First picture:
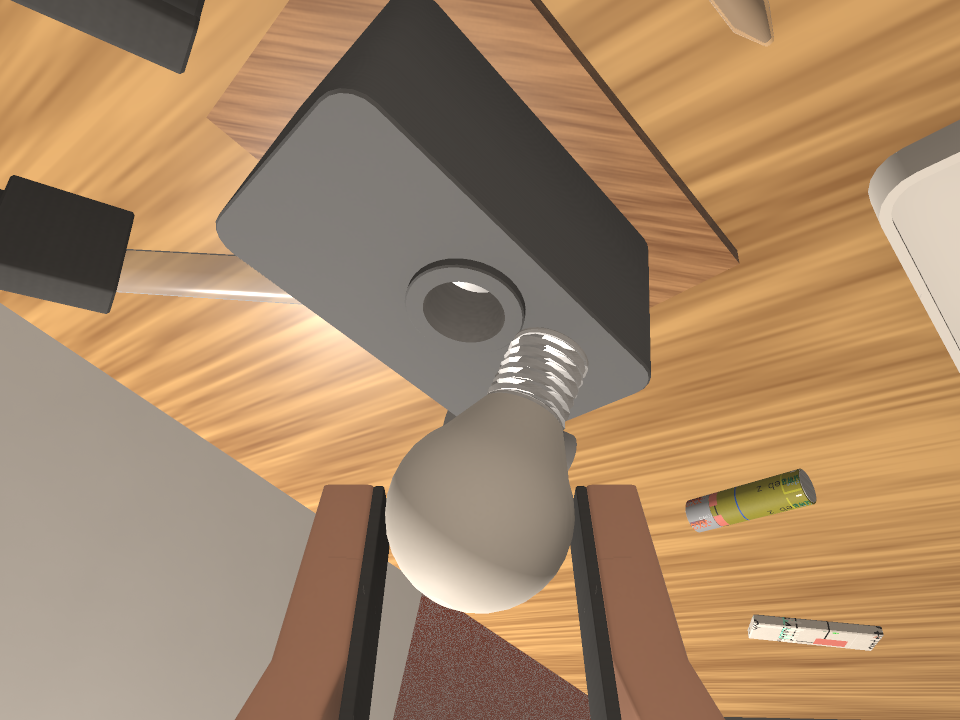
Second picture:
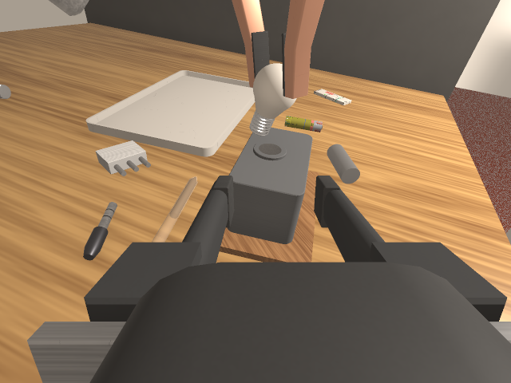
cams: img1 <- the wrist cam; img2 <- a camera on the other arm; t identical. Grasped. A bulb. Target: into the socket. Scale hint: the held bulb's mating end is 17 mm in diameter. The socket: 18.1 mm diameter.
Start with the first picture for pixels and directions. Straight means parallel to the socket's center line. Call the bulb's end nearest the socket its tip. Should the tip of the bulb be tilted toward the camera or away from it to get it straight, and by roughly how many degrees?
Away from the camera, 9°
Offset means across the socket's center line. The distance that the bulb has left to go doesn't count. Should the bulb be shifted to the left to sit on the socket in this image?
Yes
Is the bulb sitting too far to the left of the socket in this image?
No
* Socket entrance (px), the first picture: [463, 313]
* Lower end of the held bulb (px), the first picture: [551, 352]
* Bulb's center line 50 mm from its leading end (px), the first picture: [449, 581]
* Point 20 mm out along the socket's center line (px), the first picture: [444, 384]
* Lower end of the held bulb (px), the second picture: [258, 130]
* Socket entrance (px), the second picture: [270, 149]
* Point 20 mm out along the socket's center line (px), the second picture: [273, 125]
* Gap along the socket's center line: 7 mm
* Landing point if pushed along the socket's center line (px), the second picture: [257, 137]
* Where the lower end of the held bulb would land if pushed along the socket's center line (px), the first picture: [554, 328]
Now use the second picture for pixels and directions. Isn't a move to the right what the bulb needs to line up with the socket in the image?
Yes
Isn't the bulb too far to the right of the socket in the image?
No
